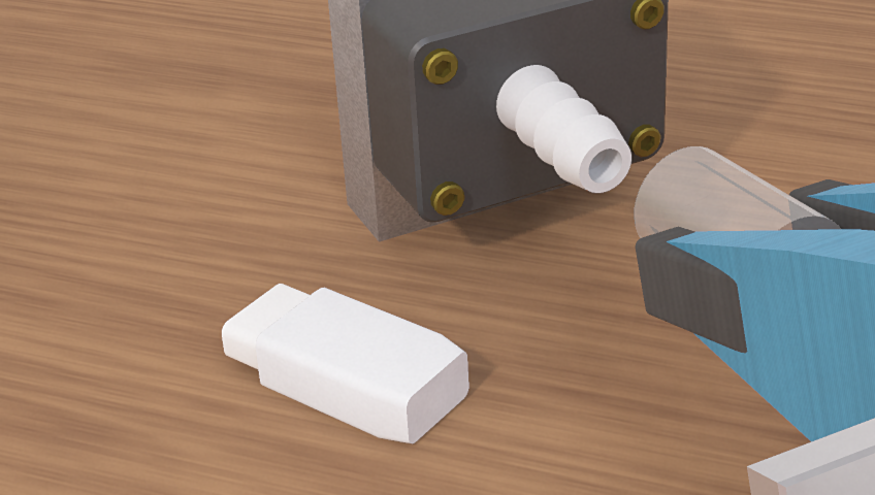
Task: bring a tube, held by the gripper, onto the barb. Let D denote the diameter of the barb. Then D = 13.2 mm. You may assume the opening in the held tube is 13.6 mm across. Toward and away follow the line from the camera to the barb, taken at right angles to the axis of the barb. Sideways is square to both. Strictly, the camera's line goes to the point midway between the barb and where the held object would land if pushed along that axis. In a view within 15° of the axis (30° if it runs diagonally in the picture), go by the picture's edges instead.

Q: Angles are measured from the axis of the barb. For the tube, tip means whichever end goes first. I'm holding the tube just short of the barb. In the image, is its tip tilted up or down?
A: Down
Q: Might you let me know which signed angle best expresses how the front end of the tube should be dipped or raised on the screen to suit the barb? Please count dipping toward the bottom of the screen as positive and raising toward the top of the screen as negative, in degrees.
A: -5°
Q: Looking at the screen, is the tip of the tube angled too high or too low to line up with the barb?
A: Too low
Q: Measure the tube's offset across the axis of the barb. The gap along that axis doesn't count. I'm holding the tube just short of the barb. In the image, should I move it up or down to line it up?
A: down
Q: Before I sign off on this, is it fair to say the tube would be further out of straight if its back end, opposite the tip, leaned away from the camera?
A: No
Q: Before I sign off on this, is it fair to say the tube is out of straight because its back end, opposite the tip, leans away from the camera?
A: No
